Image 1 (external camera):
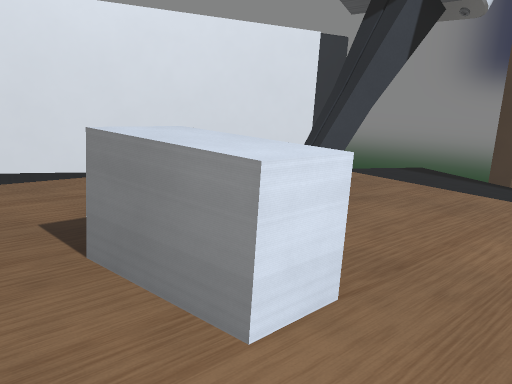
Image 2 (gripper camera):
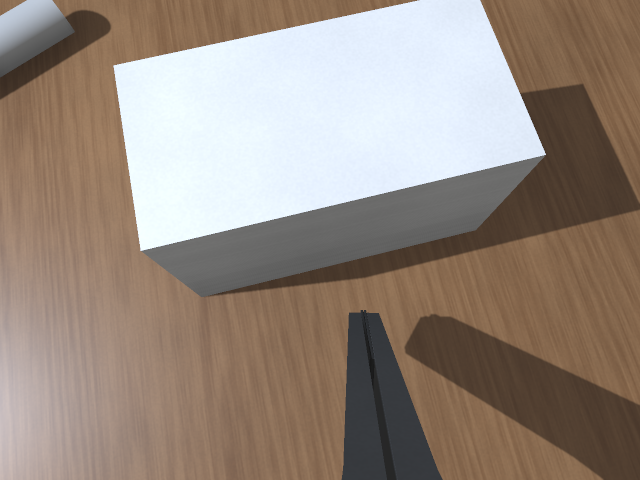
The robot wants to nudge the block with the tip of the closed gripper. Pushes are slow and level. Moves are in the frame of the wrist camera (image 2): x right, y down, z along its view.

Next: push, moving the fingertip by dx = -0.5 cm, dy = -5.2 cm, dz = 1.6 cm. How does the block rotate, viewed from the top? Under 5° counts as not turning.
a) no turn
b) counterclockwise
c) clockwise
b

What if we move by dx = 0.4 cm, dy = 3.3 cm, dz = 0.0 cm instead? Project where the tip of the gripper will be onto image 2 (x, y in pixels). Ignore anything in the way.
[378, 449]
